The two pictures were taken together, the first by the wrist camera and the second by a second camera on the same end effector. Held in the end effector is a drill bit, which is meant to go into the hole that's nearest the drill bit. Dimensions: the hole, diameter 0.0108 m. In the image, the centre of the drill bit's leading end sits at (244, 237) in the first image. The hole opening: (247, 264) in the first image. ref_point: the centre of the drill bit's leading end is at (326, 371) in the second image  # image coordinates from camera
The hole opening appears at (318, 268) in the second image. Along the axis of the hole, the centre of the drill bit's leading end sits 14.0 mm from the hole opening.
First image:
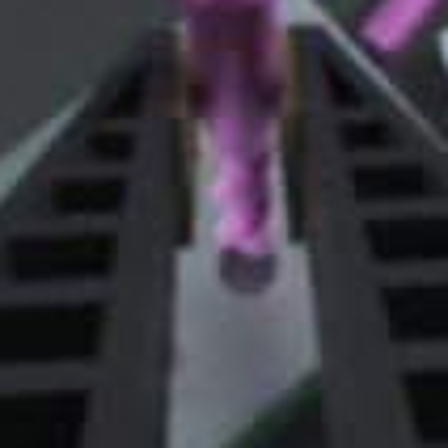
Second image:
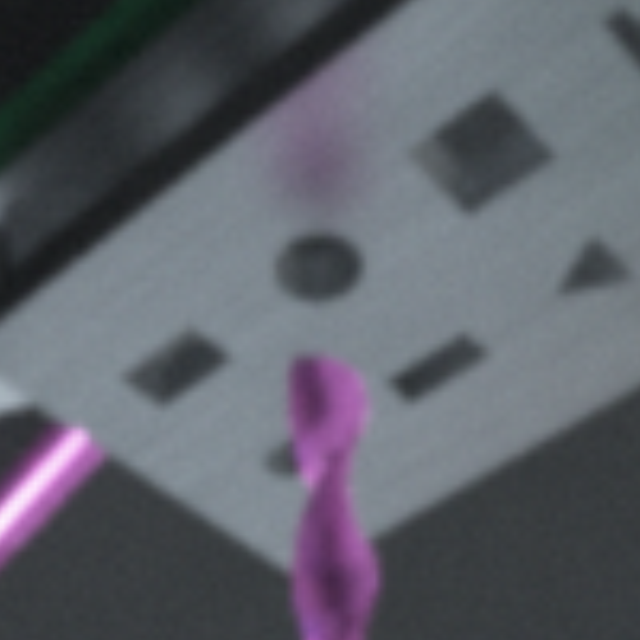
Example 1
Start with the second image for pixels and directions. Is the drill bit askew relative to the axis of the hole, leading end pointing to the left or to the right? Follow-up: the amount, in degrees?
right, 1°
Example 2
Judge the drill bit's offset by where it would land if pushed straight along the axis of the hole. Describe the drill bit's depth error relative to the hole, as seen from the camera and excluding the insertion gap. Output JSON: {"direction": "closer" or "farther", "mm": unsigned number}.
{"direction": "farther", "mm": 2.0}
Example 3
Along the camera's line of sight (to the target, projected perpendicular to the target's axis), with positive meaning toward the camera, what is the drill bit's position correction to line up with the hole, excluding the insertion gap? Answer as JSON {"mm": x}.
{"mm": 2.0}
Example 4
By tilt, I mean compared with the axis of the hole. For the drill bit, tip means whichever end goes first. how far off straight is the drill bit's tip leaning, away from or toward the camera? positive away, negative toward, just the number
-3°
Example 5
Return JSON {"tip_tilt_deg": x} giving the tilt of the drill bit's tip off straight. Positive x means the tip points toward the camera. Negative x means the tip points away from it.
{"tip_tilt_deg": 3}
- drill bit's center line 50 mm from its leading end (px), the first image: (238, 145)
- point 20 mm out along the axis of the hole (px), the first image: (244, 243)
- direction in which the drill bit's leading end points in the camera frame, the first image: [-0.02, 0.44, 0.90]
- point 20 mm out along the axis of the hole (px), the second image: (326, 398)
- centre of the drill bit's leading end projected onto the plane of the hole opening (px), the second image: (321, 281)
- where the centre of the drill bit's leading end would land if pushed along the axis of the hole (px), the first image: (246, 253)
